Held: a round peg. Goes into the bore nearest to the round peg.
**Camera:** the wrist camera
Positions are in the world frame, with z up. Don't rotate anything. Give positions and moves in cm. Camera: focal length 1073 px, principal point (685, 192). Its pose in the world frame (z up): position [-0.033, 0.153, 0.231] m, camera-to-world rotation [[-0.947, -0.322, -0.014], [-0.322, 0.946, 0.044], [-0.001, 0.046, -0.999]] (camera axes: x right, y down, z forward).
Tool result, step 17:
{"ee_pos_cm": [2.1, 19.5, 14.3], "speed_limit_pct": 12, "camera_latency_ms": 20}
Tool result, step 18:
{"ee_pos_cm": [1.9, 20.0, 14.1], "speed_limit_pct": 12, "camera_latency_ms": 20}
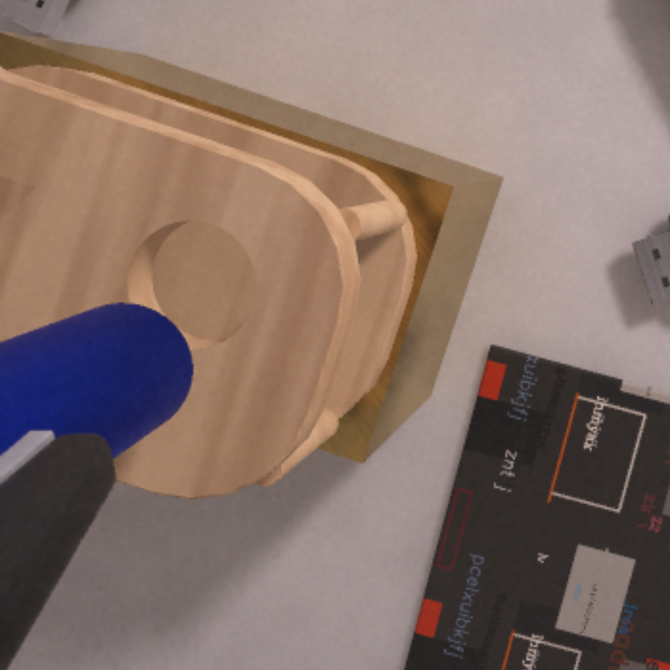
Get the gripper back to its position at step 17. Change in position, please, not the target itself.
[0.2, -0.5, 0.2]
